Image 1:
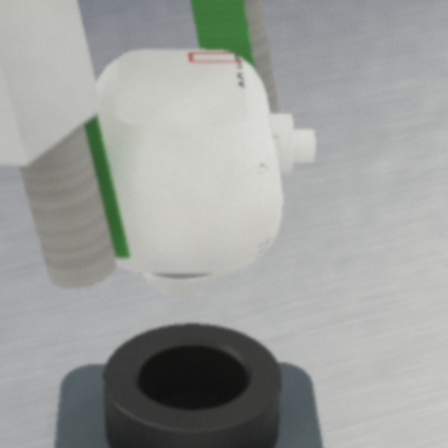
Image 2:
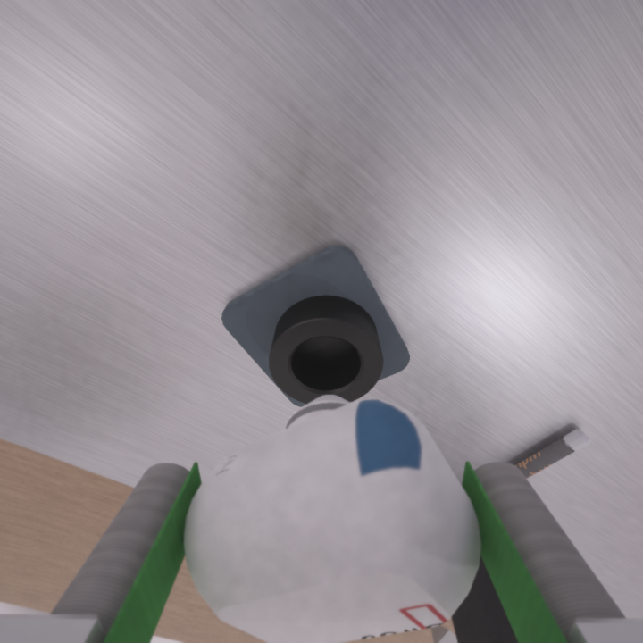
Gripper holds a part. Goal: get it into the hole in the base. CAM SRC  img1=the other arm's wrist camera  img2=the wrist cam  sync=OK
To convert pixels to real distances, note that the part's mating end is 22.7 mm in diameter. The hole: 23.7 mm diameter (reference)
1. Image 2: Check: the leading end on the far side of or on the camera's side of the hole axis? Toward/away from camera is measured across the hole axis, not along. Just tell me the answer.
Camera's side

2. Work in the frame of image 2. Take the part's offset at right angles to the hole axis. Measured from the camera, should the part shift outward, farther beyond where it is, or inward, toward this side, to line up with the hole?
Outward

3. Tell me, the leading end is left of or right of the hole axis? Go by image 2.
Right

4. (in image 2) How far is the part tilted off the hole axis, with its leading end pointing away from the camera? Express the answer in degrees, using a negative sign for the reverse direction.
0

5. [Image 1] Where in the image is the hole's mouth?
(192, 373)

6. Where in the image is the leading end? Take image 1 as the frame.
(181, 286)

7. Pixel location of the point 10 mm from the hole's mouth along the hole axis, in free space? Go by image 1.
(192, 335)

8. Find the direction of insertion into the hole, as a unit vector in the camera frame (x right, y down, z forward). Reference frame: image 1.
[-0.03, 0.81, 0.58]

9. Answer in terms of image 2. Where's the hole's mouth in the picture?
(325, 367)

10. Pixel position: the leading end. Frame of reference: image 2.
(329, 406)

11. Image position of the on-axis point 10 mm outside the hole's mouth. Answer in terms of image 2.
(325, 388)

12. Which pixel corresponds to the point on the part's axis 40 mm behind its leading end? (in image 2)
(332, 580)

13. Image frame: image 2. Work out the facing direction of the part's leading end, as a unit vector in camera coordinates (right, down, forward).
[0.01, -0.54, 0.84]

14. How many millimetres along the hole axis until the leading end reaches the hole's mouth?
21 mm

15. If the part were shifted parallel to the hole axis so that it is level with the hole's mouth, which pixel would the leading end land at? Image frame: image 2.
(329, 359)

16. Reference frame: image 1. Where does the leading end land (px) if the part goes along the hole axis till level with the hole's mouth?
(181, 366)
